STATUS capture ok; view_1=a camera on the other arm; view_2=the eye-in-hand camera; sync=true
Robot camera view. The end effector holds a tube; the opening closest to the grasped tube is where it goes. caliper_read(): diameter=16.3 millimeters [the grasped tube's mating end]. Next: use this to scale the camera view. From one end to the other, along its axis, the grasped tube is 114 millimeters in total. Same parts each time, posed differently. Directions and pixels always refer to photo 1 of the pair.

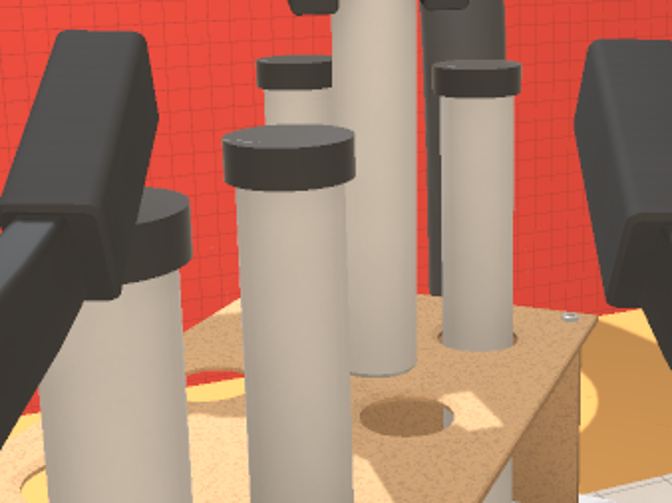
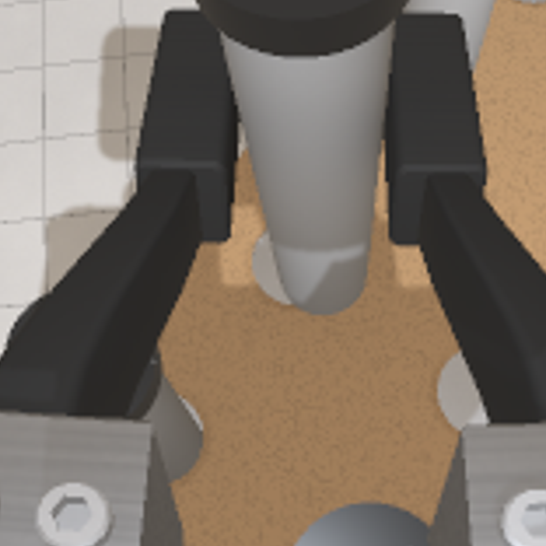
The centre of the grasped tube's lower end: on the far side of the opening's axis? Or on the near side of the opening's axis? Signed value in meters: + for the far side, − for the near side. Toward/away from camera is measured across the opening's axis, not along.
0.0044
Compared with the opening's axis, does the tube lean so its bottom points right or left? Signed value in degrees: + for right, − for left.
-1
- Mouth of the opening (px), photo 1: (406, 411)
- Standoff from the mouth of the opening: 0.0077 m

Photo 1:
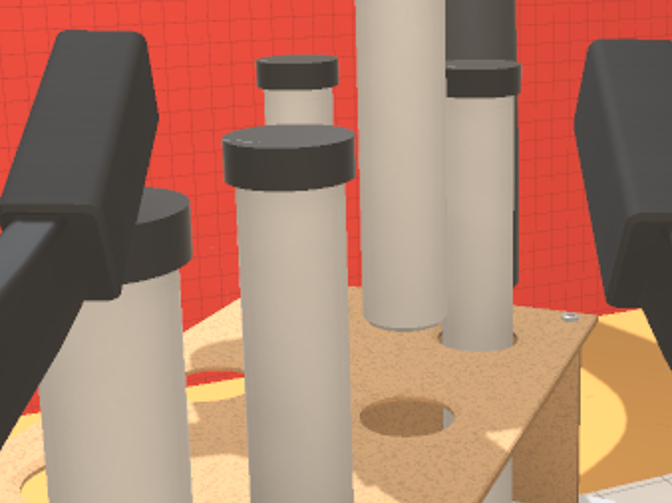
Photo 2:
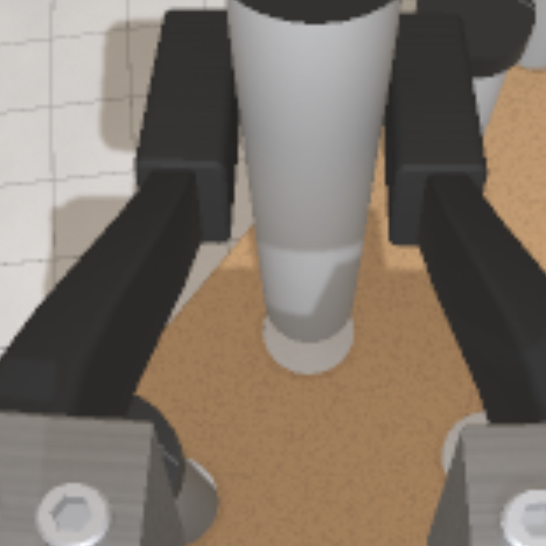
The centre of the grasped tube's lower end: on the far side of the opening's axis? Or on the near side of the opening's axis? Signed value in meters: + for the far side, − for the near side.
0.0000
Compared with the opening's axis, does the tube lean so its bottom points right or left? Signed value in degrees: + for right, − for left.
0
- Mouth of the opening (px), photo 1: (406, 411)
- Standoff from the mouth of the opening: 0.0192 m

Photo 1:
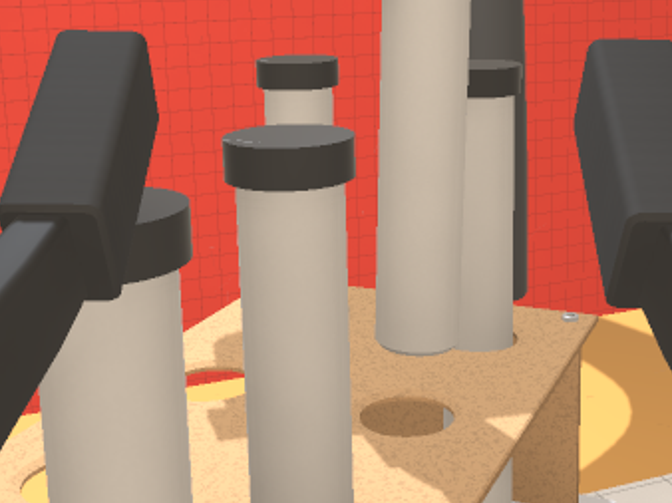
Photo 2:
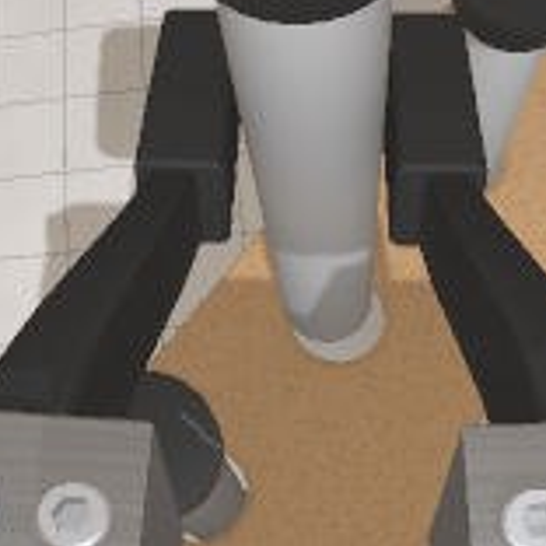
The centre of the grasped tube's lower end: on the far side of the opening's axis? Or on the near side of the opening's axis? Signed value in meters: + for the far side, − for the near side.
0.0019
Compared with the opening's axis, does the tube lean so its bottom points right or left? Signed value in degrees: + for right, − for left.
-2
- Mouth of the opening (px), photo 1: (406, 411)
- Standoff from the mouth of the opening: 0.0135 m

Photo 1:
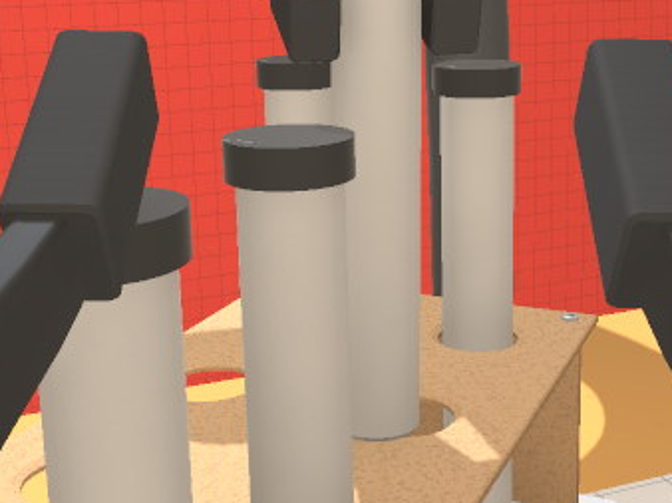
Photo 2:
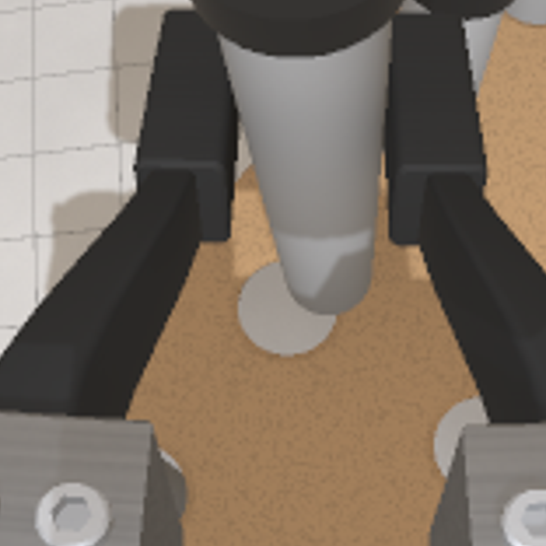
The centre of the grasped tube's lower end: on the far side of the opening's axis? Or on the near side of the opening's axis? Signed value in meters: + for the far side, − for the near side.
-0.0075
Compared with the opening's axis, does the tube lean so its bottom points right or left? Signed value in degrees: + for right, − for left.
-1
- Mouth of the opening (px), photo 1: (406, 411)
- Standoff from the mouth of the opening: 0.0006 m

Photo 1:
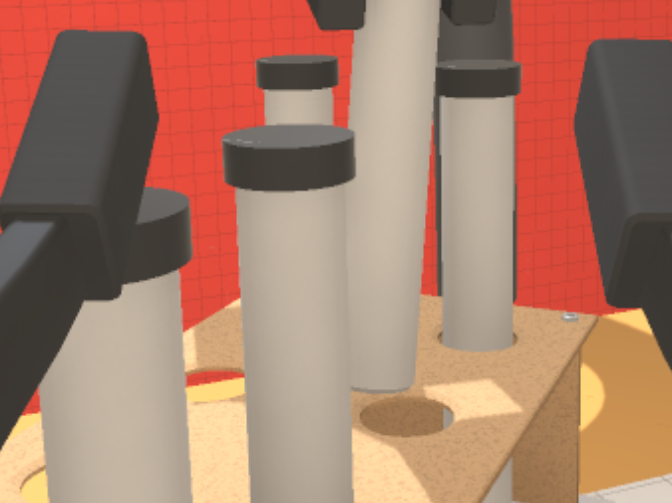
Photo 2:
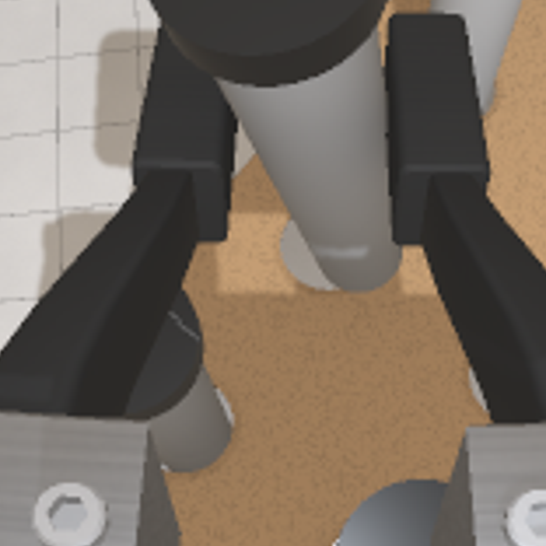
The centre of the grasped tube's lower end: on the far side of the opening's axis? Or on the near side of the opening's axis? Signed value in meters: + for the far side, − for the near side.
0.0020
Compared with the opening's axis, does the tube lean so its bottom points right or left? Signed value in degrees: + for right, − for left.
-5
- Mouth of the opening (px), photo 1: (406, 411)
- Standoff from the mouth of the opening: 0.0050 m

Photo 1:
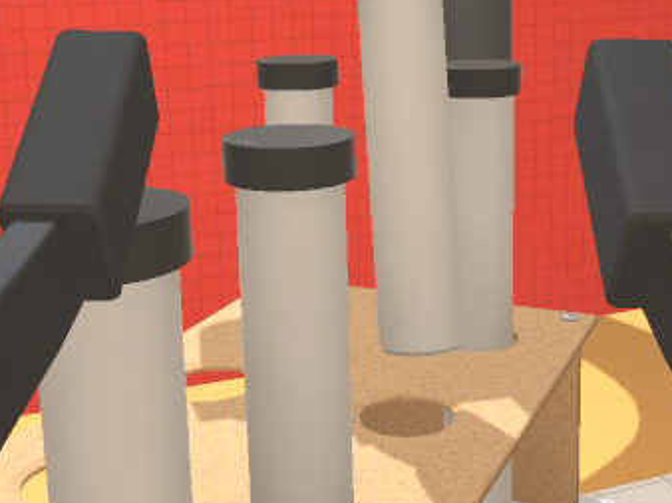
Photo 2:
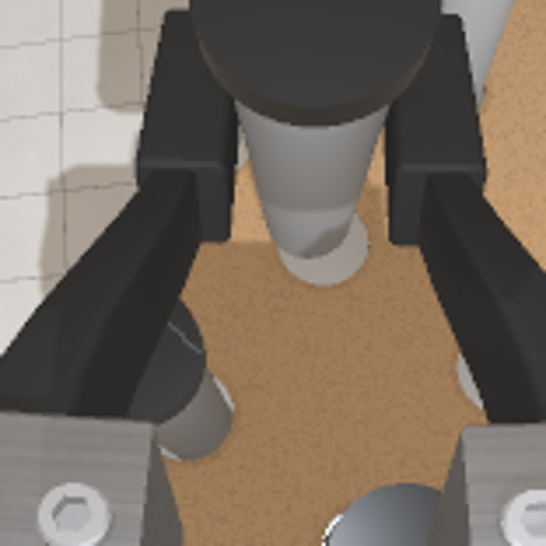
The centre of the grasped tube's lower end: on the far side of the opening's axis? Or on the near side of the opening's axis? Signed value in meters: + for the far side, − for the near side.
0.0003
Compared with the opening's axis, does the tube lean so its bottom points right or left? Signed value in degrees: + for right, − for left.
3
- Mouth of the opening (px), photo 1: (406, 411)
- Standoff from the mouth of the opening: 0.0129 m
